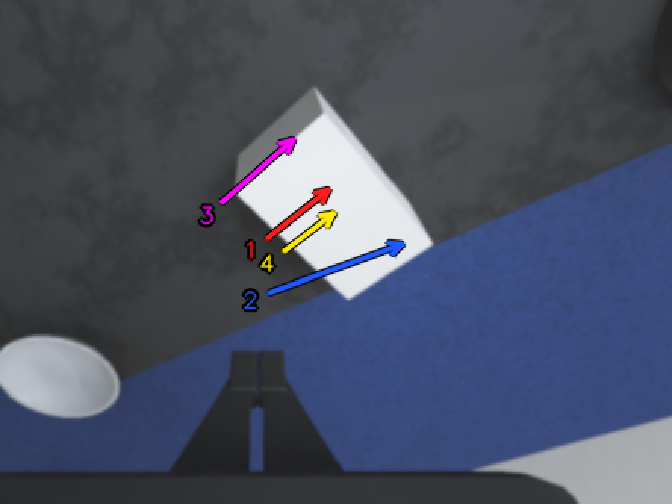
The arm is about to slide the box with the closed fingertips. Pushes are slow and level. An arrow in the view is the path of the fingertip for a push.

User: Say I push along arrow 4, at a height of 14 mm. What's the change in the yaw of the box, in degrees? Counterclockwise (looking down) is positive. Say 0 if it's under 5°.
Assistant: 30
